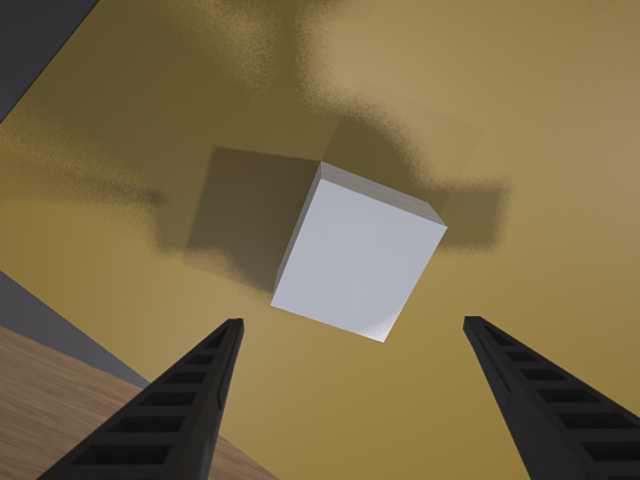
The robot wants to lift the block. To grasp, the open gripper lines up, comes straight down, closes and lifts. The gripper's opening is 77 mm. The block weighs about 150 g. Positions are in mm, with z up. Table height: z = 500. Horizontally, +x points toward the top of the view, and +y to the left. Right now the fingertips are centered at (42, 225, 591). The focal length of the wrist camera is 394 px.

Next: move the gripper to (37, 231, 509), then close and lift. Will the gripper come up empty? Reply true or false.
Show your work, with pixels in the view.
Open fingertips: (259, 244) and (400, 242)
Their height above the table: 9 mm
Way in: a finger hits the block at (411, 260).
Answer: true

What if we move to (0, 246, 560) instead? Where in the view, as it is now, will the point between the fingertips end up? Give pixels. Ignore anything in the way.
(298, 359)

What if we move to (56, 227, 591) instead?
(346, 289)

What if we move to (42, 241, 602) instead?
(306, 343)

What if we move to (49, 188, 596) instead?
(464, 315)
